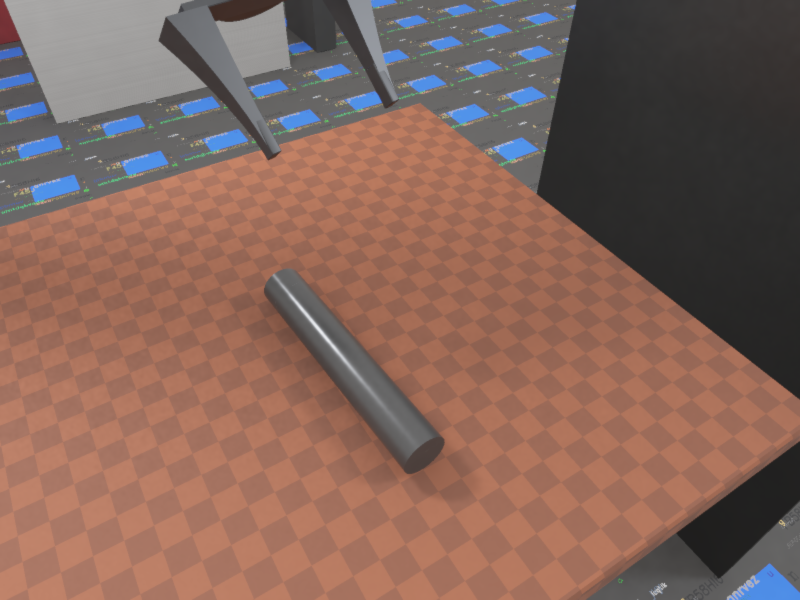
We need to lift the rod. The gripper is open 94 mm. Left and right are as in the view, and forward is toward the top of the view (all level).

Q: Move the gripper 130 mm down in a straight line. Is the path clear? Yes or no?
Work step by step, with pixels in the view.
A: Path of the gripper's tip: [336, 128] to [346, 270]
Height above the table: 146 mm to 16 mm
After 111 mm, a finger hits the rod at [290, 283].
Answer: No
